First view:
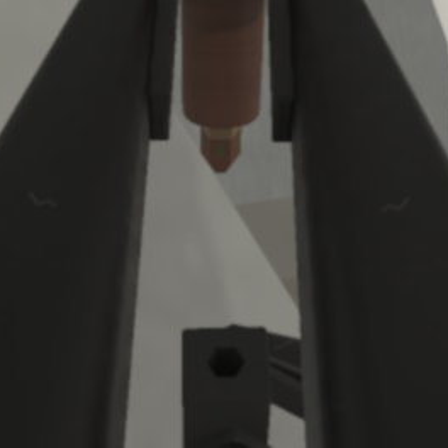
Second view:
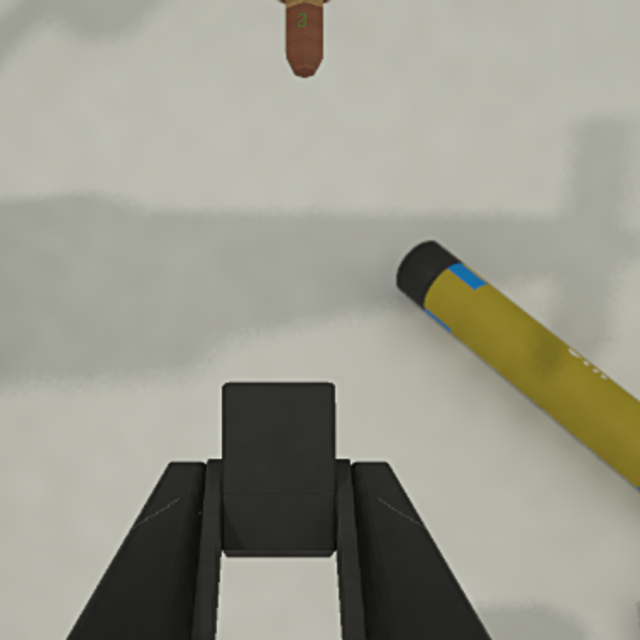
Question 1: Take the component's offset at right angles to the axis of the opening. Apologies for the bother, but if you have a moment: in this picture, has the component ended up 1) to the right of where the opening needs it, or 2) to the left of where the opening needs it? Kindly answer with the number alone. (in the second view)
1
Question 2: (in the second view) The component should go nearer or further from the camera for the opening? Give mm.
Nearer, 1.6 mm.
